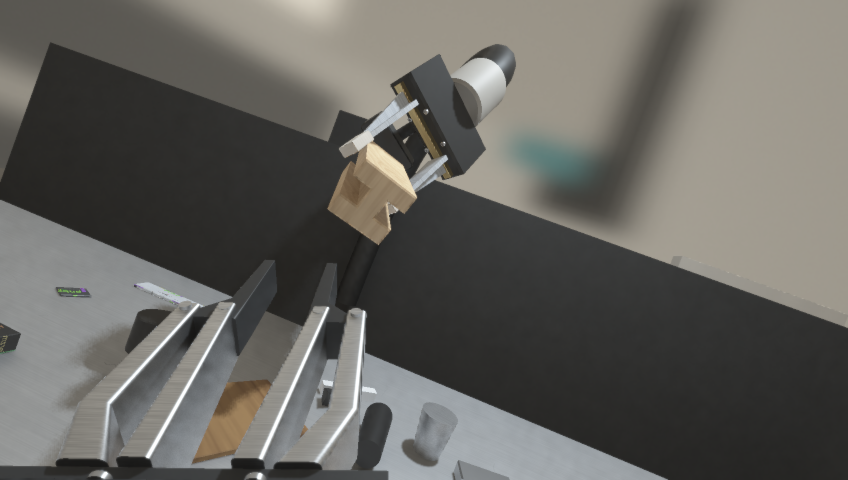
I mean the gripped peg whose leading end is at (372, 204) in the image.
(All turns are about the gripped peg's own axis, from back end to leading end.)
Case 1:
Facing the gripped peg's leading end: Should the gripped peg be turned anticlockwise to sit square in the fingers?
no
